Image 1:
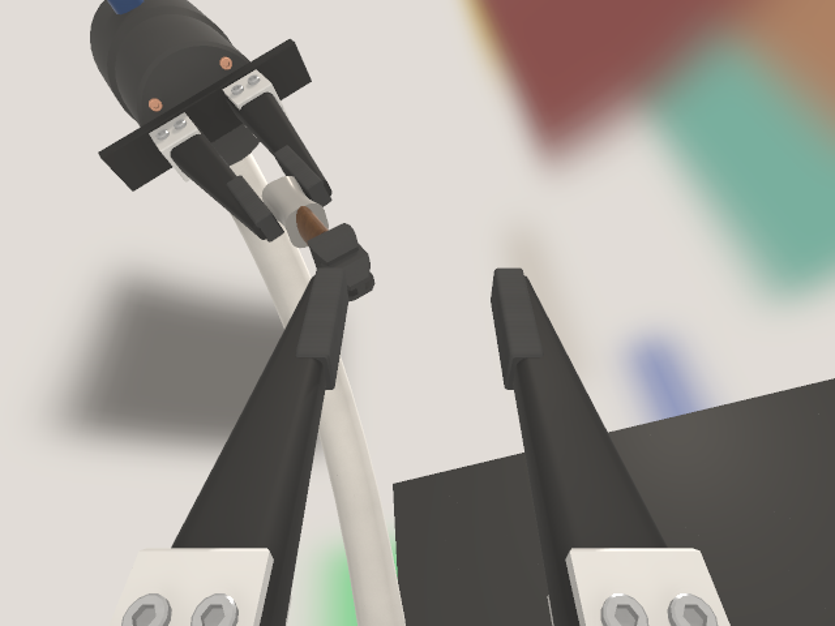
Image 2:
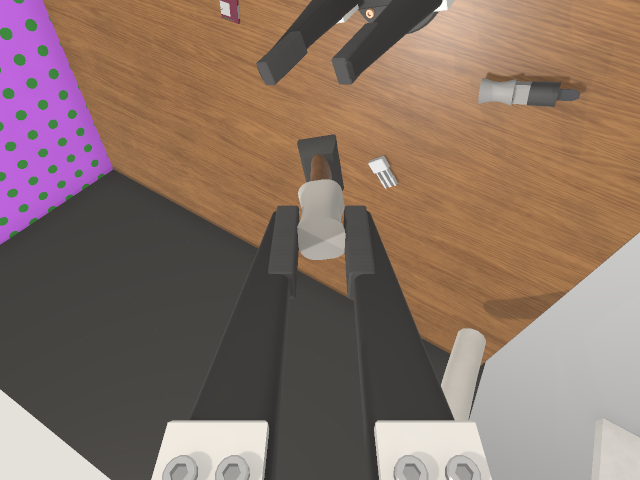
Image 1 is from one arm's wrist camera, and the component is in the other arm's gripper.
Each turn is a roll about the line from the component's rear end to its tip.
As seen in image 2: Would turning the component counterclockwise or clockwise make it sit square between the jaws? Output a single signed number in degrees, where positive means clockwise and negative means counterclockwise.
10
